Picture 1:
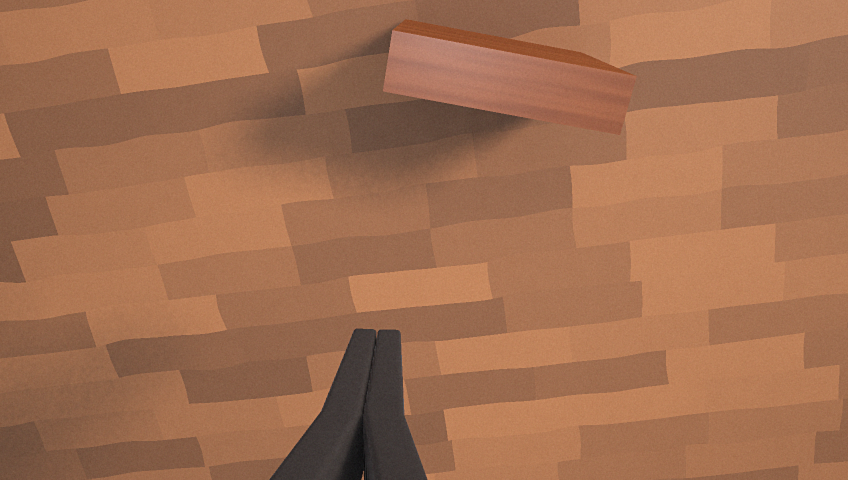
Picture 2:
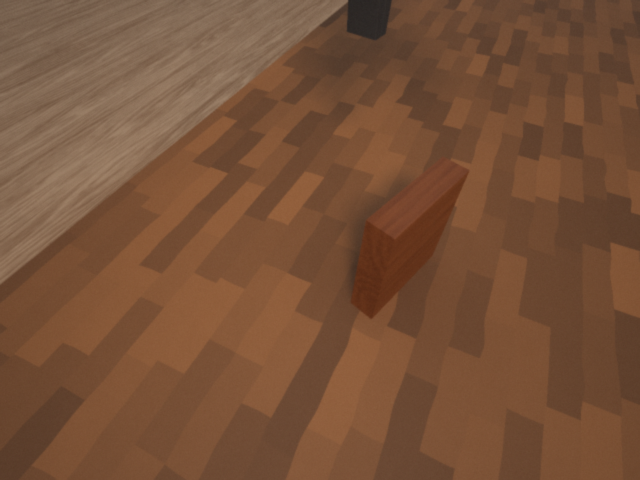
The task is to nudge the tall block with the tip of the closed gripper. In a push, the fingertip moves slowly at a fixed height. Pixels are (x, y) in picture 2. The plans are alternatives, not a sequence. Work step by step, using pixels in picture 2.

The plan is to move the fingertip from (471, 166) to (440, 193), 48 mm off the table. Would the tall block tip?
Center of mass: (405, 241)
The push is 48 mm up, and the edge of the base is 28 mm past the center of mass.
Tipping takes table friction over about 0.6, and most tables have less.
Answer: No.

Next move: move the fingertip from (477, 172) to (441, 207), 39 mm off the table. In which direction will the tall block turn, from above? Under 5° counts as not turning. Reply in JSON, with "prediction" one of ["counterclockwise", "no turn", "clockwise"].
Center of mass: (405, 241)
Looking along the push, its line passes 2 mm left of the center of mass.
That leaves almost no lever to turn it.
Answer: {"prediction": "no turn"}

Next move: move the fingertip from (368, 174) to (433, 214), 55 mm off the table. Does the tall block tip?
Center of mass: (405, 241)
The push is 55 mm up, and the edge of the base is 7 mm past the center of mass.
Tipping takes table friction over about 0.1, and most tables have more.
Answer: Yes.

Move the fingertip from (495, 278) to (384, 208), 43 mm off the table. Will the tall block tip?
Center of mass: (405, 241)
The push is 43 mm up, and the edge of the base is 7 mm past the center of mass.
Tipping takes table friction over about 0.2, and most tables have more.
Answer: Yes

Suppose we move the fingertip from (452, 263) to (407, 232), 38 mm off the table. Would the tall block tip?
Center of mass: (405, 241)
The push is 38 mm up, and the edge of the base is 7 mm past the center of mass.
Tipping takes table friction over about 0.2, and most tables have more.
Answer: Yes

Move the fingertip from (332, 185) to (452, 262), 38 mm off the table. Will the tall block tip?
Center of mass: (405, 241)
The push is 38 mm up, and the edge of the base is 7 mm past the center of mass.
Tipping takes table friction over about 0.2, and most tables have more.
Answer: Yes
